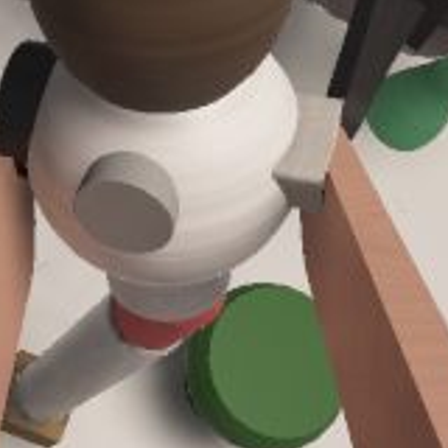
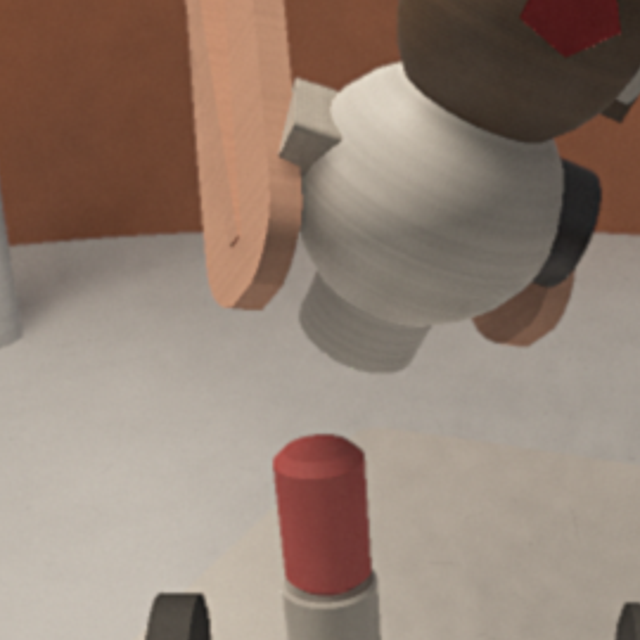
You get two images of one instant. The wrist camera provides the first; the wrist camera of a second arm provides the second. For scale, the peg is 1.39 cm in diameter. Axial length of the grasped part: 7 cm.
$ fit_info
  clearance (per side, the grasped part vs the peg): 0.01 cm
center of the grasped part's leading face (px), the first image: (168, 272)
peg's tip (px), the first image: (189, 284)
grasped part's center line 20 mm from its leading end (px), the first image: (166, 176)
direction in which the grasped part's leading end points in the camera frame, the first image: [0.02, 0.70, 0.71]
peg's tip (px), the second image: (317, 447)
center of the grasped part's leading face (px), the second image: (356, 333)
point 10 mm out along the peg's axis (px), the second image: (312, 384)
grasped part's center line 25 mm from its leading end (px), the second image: (427, 195)
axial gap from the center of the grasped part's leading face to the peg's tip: 15.5 mm
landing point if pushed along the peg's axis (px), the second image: (362, 430)
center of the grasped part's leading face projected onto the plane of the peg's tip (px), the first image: (139, 296)
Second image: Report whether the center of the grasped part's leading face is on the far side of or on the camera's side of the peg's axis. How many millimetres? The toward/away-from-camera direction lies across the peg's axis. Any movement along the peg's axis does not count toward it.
5.3 mm to the far side
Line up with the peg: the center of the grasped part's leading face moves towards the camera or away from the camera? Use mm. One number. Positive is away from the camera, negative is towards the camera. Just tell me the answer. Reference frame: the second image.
-5.3
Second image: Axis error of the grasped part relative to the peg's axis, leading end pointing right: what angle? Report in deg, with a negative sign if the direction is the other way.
-24
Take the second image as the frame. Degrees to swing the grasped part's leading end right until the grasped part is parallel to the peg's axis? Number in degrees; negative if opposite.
24
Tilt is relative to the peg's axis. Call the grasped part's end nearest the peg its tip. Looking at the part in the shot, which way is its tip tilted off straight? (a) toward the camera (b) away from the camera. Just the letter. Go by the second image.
b
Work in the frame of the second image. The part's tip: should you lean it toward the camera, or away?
toward
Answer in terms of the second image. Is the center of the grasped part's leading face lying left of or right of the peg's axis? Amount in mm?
6.8 mm right
